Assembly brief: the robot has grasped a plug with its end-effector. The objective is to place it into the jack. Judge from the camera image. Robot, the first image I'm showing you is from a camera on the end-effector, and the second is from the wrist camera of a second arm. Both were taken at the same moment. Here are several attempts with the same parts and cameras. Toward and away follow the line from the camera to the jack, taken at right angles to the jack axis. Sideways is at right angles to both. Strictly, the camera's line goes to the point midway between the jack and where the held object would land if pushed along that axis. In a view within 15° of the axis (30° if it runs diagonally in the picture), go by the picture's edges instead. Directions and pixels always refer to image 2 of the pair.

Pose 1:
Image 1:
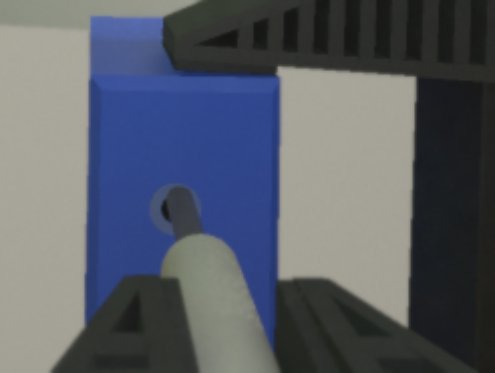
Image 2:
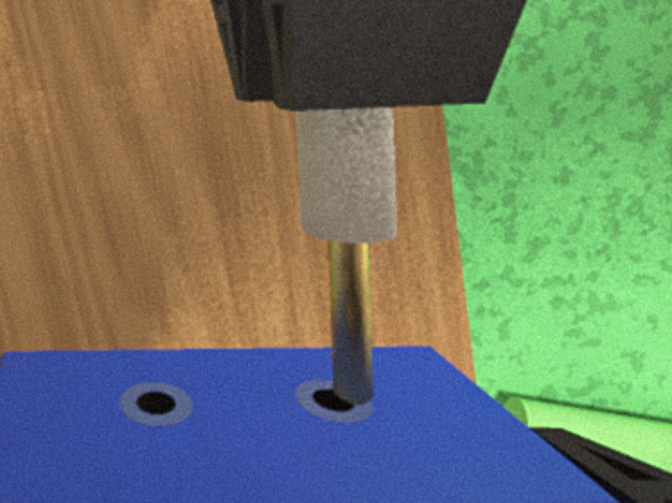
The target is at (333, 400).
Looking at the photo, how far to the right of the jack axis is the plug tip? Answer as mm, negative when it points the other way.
2.0

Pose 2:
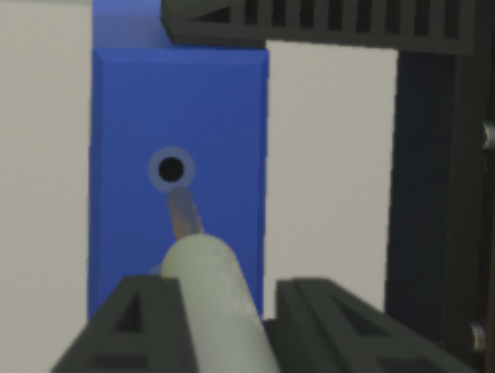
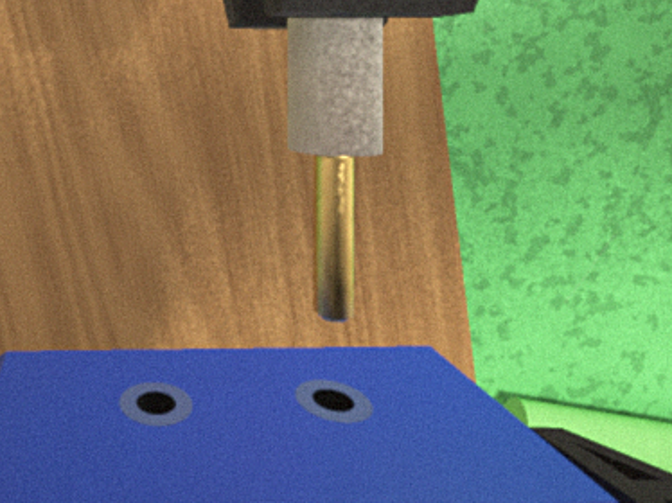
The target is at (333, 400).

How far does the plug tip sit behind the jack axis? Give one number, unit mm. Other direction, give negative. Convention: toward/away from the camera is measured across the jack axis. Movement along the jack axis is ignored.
0.0

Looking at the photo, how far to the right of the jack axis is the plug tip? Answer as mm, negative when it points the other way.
0.0

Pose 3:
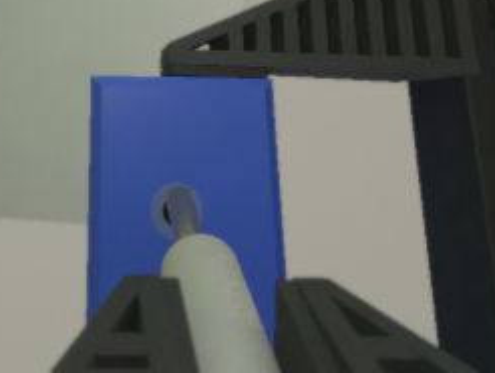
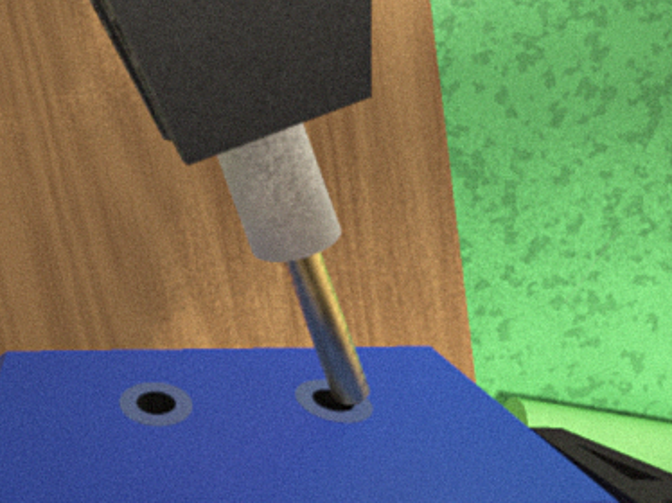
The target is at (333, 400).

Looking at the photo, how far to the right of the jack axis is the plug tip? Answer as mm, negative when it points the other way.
1.9

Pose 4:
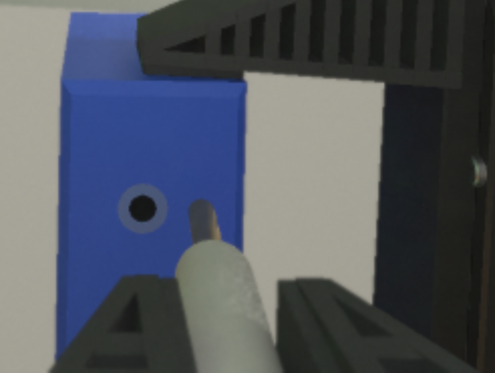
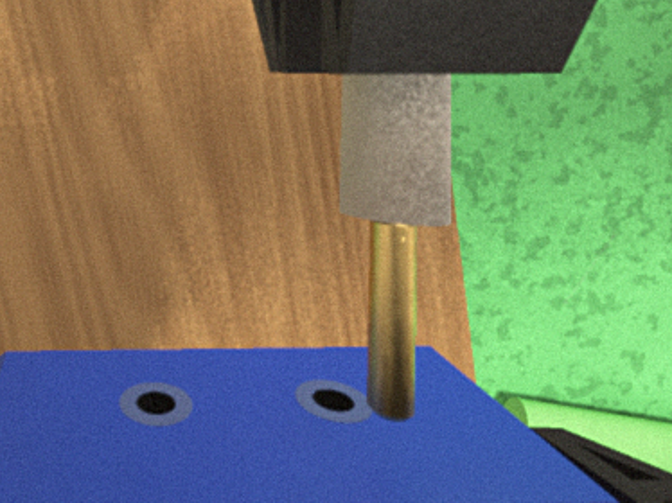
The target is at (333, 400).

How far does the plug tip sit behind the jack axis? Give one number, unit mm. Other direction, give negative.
-6.8

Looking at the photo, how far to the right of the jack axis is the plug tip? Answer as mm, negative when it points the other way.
5.2

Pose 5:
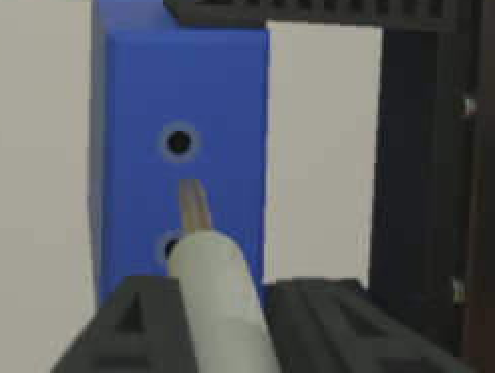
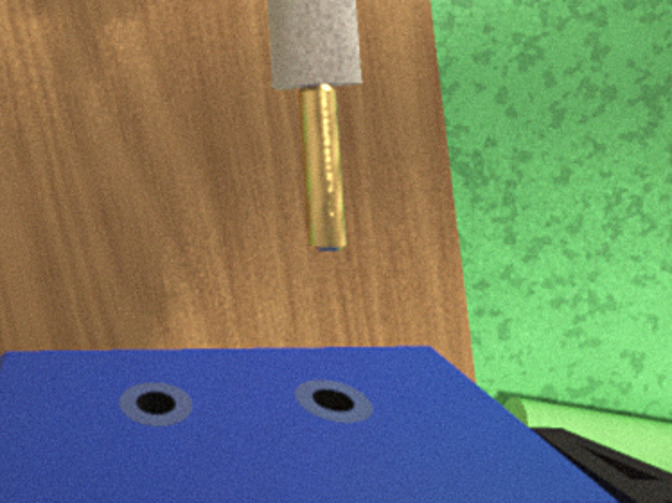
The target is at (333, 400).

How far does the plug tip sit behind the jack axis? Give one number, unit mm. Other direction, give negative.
1.3

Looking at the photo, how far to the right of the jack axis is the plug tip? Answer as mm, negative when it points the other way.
-0.6

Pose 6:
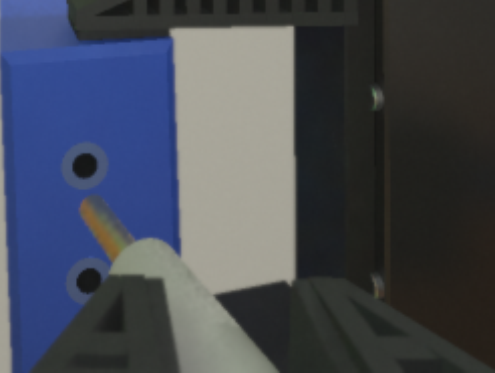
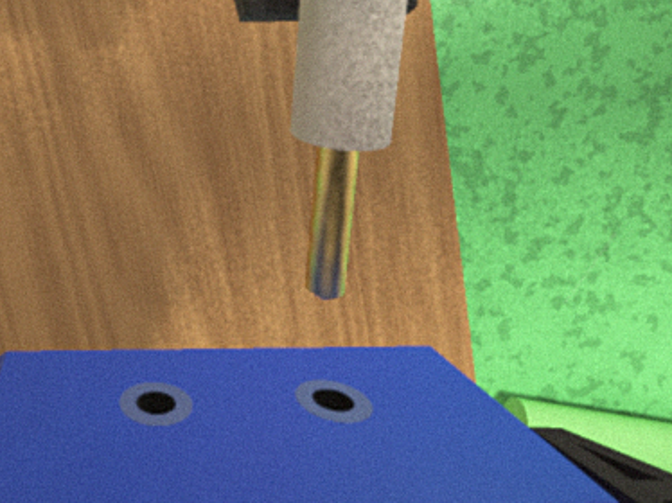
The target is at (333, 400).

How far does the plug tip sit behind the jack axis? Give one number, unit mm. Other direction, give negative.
0.3

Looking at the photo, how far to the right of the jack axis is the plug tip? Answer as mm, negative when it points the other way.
-1.0
